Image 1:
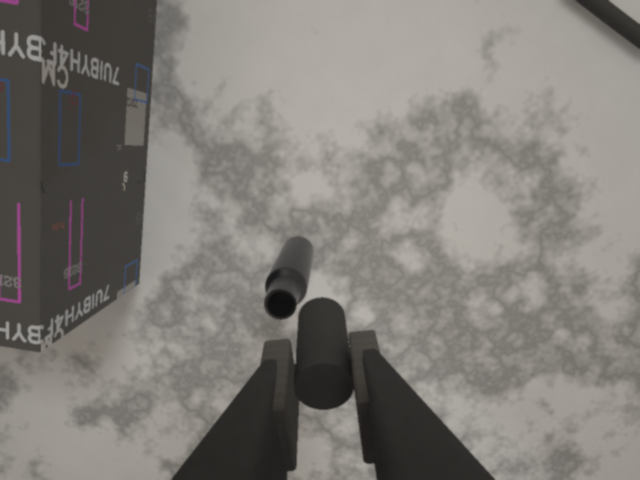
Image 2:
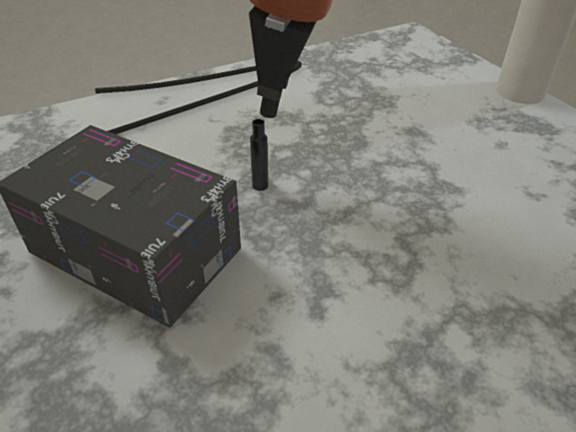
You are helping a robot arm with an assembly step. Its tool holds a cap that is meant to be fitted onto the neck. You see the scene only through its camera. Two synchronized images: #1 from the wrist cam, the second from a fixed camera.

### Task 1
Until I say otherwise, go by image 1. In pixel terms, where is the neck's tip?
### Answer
(280, 304)
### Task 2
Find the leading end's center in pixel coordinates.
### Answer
(321, 316)
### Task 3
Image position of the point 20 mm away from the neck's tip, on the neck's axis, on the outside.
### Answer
(271, 331)
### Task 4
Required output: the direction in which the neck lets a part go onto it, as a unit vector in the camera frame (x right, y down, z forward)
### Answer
[0.03, -0.22, 0.98]
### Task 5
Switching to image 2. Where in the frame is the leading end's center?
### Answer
(268, 113)
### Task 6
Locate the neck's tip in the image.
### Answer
(258, 121)
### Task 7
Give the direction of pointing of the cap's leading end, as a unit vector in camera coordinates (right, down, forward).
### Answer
[-0.20, 0.71, 0.68]
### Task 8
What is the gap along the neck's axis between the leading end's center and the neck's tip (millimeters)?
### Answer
1.5 mm
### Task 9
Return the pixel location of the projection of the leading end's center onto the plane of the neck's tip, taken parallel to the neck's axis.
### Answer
(268, 114)
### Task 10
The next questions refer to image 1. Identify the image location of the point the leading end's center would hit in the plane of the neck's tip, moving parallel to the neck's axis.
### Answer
(321, 315)
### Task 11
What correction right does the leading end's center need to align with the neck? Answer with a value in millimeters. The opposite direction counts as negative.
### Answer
-14.1
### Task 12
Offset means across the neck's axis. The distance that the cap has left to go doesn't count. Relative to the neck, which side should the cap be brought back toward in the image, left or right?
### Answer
Left
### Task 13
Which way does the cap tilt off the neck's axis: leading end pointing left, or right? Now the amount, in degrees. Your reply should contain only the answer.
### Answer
Left, 5 degrees
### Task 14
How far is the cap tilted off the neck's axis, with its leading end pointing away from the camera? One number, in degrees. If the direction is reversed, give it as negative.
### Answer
-10
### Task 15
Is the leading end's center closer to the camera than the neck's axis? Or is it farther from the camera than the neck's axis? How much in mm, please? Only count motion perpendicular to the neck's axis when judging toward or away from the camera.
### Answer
Farther, 0.9 mm
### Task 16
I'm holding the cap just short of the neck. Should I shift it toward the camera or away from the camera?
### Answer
I should shift it toward the camera.
